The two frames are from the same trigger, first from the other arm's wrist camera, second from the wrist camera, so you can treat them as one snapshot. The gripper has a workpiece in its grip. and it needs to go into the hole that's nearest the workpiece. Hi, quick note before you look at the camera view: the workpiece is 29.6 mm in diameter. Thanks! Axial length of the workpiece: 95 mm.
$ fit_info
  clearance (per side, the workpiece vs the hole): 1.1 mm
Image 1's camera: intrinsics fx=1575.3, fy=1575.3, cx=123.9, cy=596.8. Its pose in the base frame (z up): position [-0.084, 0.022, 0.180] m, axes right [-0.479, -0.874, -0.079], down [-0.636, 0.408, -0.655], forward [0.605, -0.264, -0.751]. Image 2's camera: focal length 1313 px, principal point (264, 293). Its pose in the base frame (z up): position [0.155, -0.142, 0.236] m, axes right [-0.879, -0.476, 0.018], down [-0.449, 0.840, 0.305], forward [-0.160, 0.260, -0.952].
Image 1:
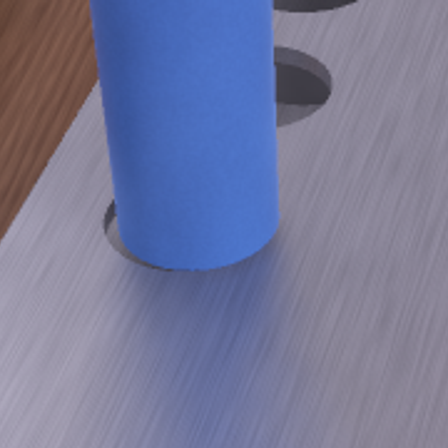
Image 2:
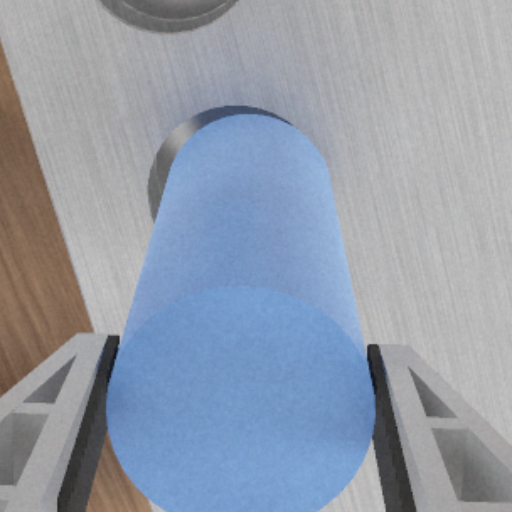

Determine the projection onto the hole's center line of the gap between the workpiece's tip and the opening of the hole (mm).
1 mm
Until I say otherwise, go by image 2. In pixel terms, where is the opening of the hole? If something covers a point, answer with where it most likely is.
(236, 193)
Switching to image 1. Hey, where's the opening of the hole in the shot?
(189, 218)
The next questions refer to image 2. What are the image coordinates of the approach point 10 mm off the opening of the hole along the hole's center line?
(236, 206)
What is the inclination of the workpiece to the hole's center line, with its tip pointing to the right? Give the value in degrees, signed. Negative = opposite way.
1
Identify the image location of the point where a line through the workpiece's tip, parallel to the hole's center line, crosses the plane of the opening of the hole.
(249, 195)
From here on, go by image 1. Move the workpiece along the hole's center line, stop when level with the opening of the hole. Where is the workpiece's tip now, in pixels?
(198, 222)
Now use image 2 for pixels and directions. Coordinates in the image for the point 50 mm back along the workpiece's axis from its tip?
(245, 283)
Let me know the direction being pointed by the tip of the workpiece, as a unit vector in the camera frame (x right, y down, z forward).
[0.00, -0.32, 0.95]
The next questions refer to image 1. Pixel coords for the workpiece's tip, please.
(198, 220)
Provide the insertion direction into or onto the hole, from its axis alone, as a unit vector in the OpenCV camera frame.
[0.08, 0.66, 0.75]
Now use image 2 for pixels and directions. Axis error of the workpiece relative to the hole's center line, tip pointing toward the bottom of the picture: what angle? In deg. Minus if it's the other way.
-1
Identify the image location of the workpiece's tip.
(249, 195)
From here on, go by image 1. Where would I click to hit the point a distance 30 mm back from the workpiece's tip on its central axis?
(186, 72)
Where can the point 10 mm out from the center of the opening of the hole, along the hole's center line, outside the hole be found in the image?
(186, 171)
